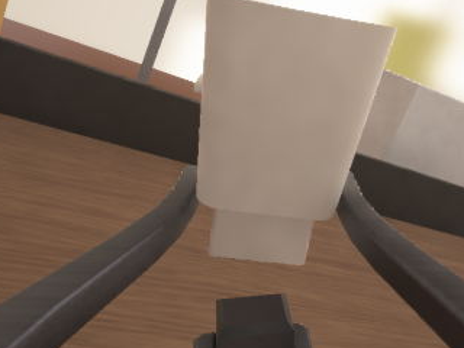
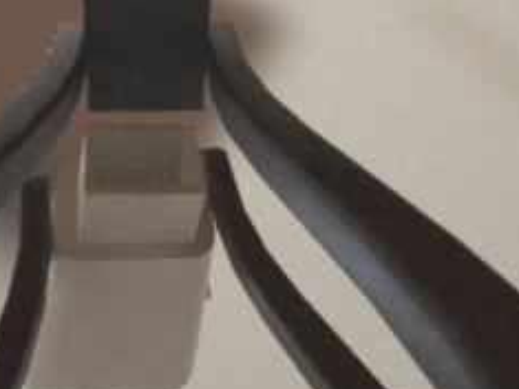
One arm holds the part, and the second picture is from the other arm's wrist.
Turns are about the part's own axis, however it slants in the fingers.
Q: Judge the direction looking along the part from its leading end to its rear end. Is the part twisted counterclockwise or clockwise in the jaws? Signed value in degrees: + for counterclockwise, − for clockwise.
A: -4
